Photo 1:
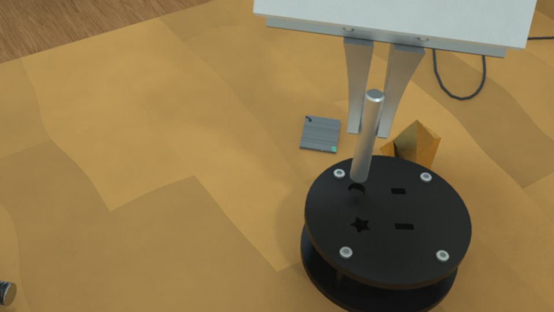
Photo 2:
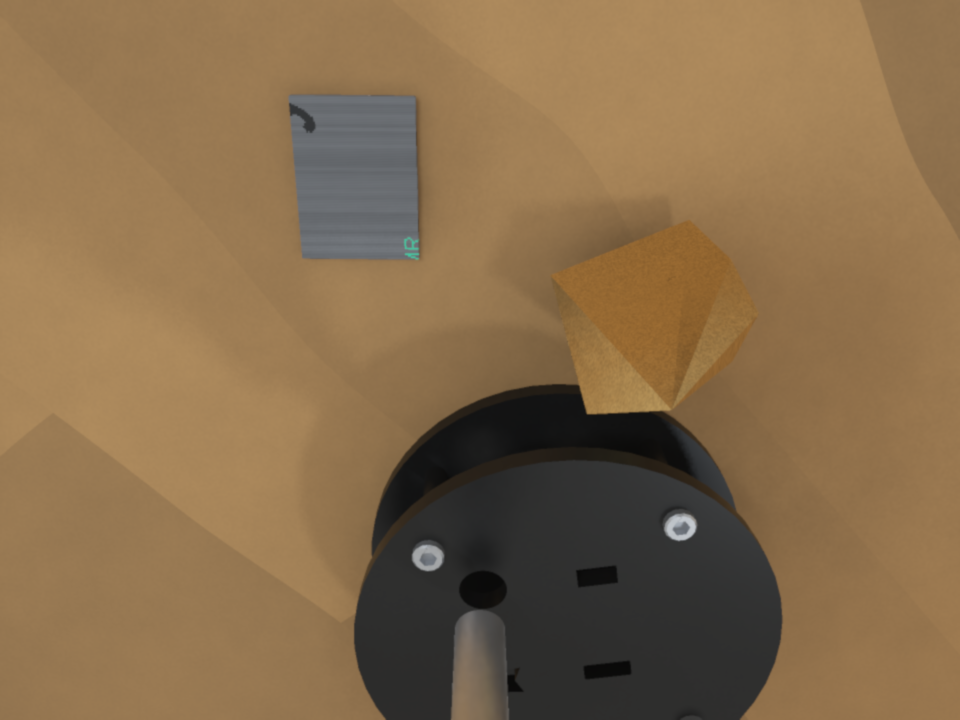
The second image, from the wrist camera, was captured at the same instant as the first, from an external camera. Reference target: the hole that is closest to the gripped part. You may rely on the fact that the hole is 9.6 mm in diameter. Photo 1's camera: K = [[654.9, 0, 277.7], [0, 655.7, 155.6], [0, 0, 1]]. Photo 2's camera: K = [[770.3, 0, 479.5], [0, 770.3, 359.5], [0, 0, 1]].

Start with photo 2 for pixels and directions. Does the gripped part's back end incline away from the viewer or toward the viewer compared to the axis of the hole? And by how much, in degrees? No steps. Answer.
0 degrees
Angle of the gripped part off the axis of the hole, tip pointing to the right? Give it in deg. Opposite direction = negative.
0
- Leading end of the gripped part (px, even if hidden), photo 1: [358, 177]
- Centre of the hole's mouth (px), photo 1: [356, 189]
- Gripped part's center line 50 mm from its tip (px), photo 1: [372, 106]
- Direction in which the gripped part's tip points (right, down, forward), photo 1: [-0.05, 0.71, 0.70]
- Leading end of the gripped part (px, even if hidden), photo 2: [480, 626]
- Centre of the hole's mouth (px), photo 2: [483, 590]
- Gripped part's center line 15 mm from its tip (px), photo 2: [480, 689]
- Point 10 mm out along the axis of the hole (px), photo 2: [483, 625]
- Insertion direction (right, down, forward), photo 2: [0.00, -0.40, 0.92]
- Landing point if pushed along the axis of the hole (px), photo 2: [480, 591]
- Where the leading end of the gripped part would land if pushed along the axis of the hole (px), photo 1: [355, 189]
